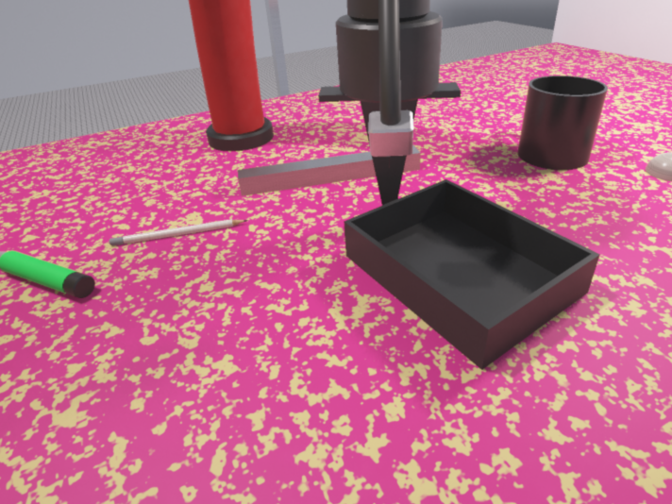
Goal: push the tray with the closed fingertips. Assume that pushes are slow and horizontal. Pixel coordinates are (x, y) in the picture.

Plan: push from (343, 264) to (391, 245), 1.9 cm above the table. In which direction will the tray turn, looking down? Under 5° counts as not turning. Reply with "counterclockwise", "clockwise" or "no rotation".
clockwise
